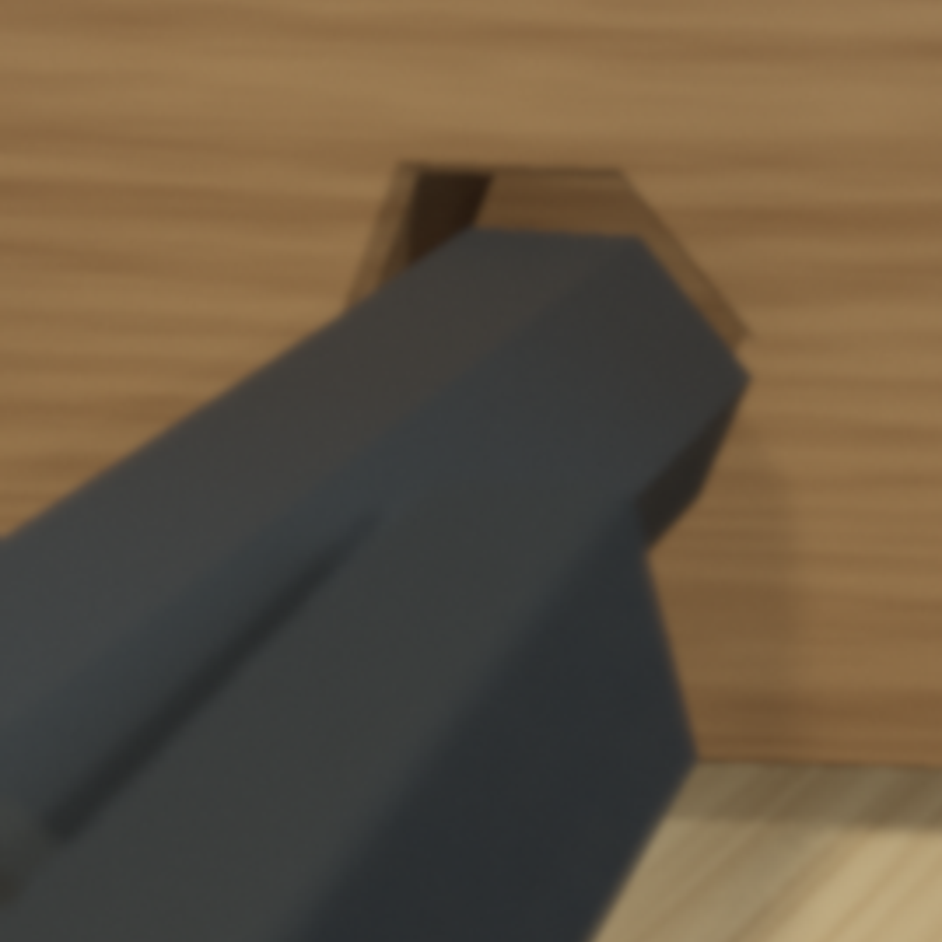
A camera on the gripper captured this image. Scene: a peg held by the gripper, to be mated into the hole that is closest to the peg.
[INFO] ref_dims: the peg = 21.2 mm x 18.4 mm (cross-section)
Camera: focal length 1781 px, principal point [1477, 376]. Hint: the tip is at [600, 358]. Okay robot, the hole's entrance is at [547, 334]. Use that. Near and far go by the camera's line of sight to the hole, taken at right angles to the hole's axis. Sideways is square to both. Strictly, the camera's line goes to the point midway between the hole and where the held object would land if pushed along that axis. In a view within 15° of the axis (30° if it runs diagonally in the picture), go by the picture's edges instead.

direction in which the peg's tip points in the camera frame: [0.10, -0.47, 0.88]
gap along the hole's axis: 0.2 cm
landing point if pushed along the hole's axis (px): [615, 341]

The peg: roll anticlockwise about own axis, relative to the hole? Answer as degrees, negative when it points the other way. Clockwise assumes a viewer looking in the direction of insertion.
1.8

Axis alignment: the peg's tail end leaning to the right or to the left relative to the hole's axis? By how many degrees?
4.4 degrees left

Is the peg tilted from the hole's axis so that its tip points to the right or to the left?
right
